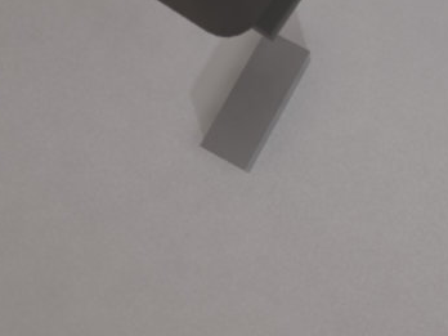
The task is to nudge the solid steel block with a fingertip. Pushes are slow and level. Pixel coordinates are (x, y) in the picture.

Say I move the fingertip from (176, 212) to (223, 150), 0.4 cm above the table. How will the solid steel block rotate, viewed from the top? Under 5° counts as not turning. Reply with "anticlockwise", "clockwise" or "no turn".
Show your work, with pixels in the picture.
In the picture, it goes mostly up.
The center of mass is at (257, 101).
The push's line passes through the center of mass.
Pushing up, through the center of mass, slides it with almost no turn.
Answer: no turn
